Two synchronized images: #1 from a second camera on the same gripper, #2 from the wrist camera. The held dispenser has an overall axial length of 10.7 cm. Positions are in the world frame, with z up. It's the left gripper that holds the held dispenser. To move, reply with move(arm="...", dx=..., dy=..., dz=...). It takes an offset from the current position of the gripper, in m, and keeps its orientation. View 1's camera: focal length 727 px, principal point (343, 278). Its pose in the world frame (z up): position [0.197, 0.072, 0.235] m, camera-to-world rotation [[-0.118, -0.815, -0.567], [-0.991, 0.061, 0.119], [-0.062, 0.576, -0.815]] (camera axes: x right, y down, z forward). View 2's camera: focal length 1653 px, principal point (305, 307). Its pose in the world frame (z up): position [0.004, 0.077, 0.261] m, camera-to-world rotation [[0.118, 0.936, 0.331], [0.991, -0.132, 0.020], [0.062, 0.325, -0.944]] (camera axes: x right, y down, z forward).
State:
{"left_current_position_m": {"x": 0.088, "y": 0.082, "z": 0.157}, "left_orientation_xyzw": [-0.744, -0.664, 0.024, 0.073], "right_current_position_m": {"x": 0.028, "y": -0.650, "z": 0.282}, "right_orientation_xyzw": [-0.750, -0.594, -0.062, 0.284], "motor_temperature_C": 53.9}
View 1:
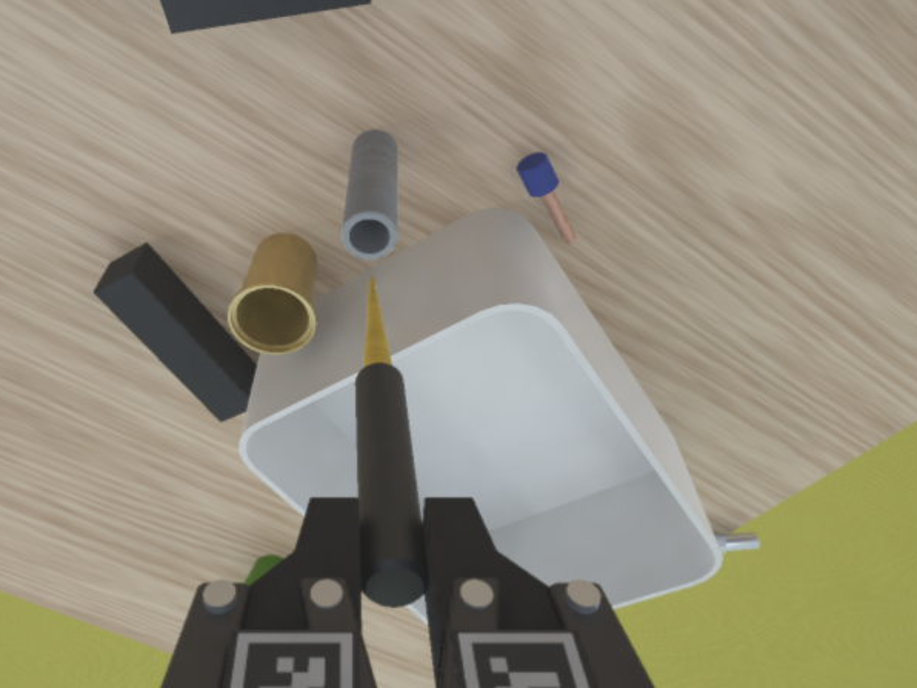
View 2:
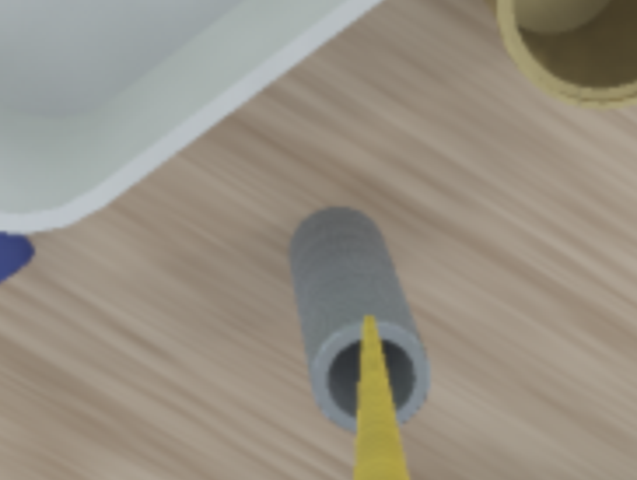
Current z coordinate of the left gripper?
0.157 m
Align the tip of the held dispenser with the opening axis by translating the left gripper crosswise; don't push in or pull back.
move(arm="left", dx=0.011, dy=0.000, dz=0.000)
